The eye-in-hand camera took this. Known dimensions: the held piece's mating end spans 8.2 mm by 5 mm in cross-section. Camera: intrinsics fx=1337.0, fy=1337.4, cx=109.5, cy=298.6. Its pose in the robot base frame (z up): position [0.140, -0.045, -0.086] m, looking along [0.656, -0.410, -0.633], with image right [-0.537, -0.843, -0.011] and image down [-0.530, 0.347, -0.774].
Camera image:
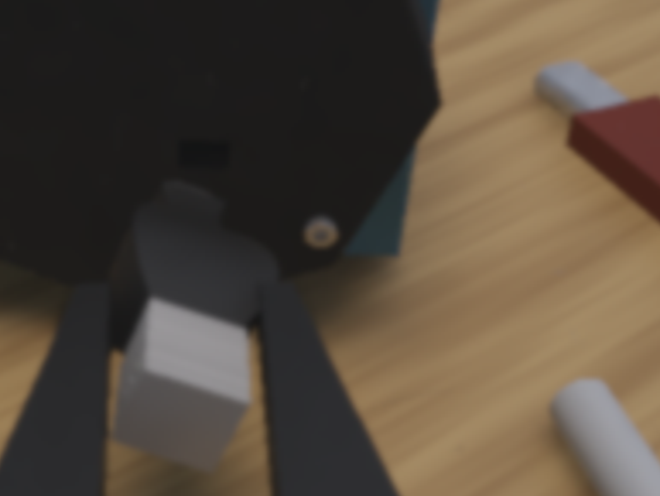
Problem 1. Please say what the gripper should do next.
Swing the held piece's tail end 2° to the left and 6° away from the viewer, pivoting on its leading end. Roll it 20° anticlockwise, as seen from its tail end. Shift the held piece 2 mm to the right. Then guide it straight in.
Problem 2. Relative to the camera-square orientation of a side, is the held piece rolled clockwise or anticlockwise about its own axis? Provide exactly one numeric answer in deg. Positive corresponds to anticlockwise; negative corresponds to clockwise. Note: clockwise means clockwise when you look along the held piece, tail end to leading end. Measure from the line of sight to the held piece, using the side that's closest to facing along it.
-20
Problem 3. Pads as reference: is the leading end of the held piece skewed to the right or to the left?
Right
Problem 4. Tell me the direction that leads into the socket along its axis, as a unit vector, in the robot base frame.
[0.78, -0.62, 0.00]
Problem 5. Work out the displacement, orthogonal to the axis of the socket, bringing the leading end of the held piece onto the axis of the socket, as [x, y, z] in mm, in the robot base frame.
[-1.1, -1.4, -0.6]
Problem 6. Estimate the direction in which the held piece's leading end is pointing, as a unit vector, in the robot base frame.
[0.80, -0.59, -0.10]
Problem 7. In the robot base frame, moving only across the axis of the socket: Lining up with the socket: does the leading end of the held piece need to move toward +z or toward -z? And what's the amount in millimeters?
-z, 1 mm
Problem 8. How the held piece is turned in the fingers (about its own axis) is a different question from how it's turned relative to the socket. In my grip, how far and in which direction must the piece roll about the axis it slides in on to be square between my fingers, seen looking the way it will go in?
21° counterclockwise
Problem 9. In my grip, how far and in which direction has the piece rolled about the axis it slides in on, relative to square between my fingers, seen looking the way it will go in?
21° clockwise
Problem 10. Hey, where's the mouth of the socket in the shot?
(203, 154)
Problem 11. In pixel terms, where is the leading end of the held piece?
(187, 192)
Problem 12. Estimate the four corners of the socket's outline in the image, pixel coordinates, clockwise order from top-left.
(177, 139), (230, 142), (229, 169), (176, 166)
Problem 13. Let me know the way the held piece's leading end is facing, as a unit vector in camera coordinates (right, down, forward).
[0.07, -0.56, 0.83]
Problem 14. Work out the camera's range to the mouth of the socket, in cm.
21.7 cm
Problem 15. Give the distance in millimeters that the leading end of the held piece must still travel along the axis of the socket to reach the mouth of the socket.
12 mm
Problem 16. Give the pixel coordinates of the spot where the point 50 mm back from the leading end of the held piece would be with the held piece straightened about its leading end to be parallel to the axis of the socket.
(163, 420)
